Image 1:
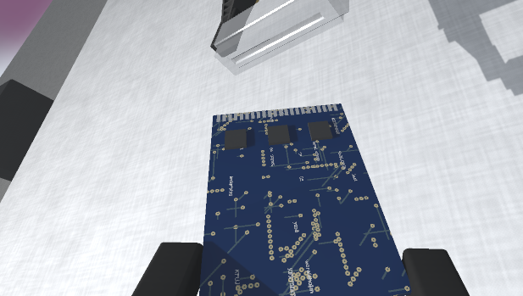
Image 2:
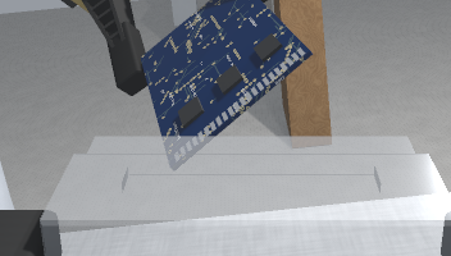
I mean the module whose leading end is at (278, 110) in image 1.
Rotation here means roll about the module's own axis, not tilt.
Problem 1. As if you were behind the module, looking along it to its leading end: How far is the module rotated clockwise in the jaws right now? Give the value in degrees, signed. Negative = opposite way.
0

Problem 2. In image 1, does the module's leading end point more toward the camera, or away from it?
away

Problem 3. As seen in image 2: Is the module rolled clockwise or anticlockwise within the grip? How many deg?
0 degrees
